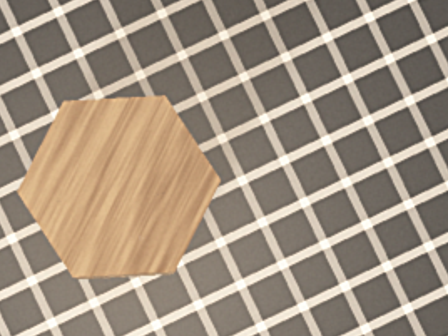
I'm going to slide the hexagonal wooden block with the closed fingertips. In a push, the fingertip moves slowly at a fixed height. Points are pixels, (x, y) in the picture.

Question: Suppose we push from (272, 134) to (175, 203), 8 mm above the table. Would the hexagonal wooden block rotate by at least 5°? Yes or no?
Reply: Yes
